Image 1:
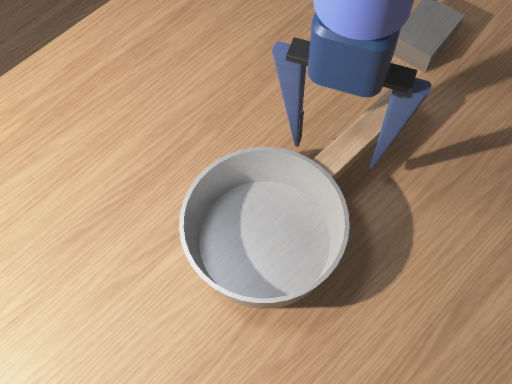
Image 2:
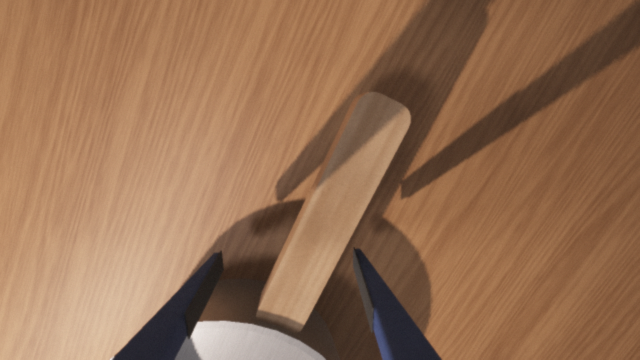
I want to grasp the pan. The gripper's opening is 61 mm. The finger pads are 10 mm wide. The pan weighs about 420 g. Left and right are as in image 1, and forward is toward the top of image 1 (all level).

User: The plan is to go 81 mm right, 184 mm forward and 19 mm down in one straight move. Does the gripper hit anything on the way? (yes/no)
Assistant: yes
